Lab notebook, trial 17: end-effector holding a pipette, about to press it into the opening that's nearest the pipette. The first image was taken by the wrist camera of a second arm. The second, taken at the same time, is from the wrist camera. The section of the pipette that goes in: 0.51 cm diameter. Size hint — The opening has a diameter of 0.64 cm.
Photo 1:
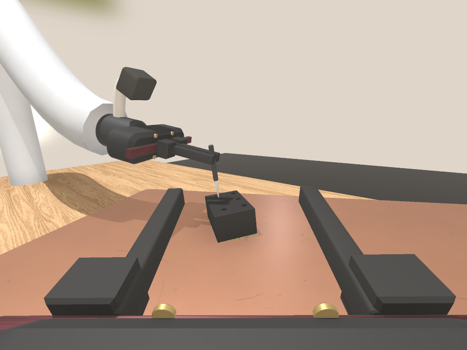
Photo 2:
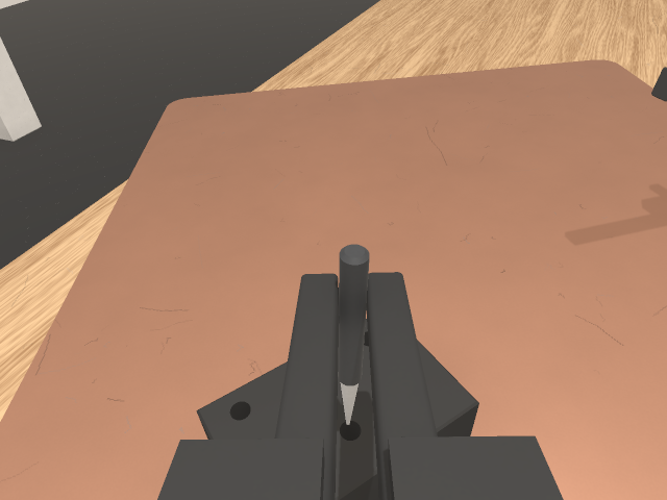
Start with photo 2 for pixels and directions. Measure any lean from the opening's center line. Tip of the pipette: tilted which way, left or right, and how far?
2° to the left
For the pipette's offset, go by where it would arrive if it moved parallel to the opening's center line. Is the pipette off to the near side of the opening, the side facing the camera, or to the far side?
near
